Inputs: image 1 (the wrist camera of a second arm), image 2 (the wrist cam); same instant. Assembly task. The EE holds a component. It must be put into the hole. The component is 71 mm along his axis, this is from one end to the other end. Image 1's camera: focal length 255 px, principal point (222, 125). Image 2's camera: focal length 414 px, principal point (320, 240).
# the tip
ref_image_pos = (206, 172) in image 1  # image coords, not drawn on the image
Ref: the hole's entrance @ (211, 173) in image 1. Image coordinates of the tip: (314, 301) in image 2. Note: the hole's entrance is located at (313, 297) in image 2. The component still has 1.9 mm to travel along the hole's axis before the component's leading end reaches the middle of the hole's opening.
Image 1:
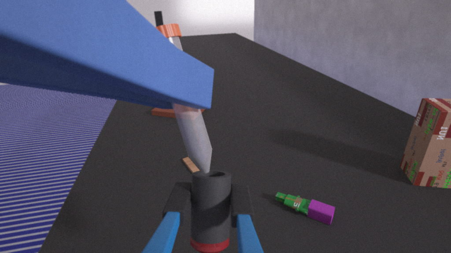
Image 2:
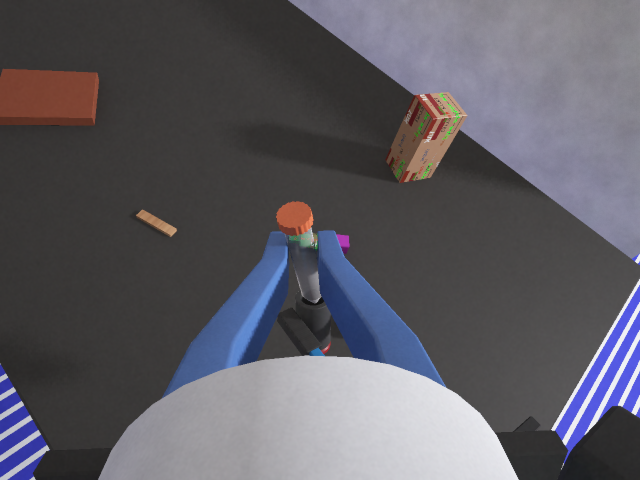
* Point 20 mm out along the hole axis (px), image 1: (212, 136)
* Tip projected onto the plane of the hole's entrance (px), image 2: (314, 303)
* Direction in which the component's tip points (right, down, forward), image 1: [0.26, 0.94, 0.22]
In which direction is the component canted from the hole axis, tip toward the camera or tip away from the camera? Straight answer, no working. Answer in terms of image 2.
Away
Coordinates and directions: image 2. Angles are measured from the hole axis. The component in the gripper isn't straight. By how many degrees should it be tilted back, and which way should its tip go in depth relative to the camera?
20°, tip toward the camera
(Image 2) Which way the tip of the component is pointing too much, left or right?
It points too much to the right.
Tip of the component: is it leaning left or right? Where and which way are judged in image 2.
Right.
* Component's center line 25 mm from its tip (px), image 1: (192, 125)
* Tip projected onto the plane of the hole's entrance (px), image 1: (206, 175)
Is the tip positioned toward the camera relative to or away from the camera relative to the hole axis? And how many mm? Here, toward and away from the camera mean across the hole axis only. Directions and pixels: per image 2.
Toward, 5.7 mm
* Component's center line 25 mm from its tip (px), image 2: (308, 275)
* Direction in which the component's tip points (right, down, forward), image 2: [0.12, 0.63, 0.77]
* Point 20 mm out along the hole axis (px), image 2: (313, 268)
